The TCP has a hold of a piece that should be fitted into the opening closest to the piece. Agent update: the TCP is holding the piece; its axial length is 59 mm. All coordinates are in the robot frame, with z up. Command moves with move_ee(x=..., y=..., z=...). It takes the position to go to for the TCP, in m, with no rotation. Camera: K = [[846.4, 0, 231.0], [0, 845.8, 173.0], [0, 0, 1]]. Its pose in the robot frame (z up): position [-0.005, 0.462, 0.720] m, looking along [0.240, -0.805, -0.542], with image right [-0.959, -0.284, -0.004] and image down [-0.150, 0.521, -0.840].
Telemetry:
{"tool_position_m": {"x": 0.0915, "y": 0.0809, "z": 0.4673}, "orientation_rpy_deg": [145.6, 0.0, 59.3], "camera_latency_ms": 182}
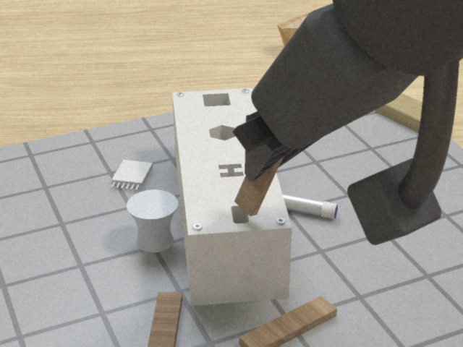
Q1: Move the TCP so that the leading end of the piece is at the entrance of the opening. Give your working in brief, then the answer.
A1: Now at {"x": 0.0915, "y": 0.0809, "z": 0.4673}
Move by {"x": 0.0040, "y": -0.0031, "z": -0.0071}
x: 0.0915 + 0.0040 = 0.0955
y: 0.0809 - 0.0031 = 0.0778
z: 0.4673 - 0.0071 = 0.4602
=> move_ee(x=0.0955, y=0.0778, z=0.4602)

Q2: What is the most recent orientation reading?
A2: [145.6, 0.0, 59.3]

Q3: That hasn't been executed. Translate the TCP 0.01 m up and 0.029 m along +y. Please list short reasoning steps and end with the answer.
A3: Now at {"x": 0.0915, "y": 0.0809, "z": 0.4673}
Move by {"x": 0.0000, "y": 0.0290, "z": 0.0100}
x: 0.0915 + 0.0000 = 0.0915
y: 0.0809 + 0.0290 = 0.1099
z: 0.4673 + 0.0100 = 0.4773
=> move_ee(x=0.0915, y=0.1099, z=0.4773)
